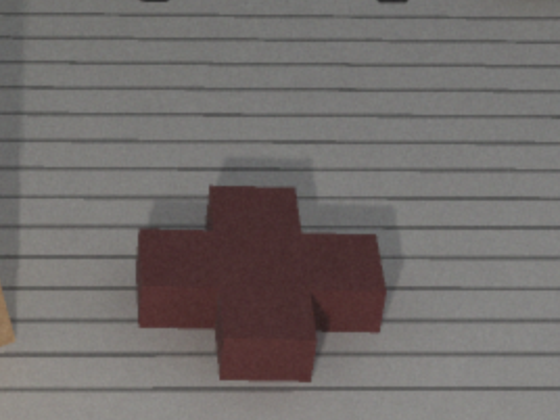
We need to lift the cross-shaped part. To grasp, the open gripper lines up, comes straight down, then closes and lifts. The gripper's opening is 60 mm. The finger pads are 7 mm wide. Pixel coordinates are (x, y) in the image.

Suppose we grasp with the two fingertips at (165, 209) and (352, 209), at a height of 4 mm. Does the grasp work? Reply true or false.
false
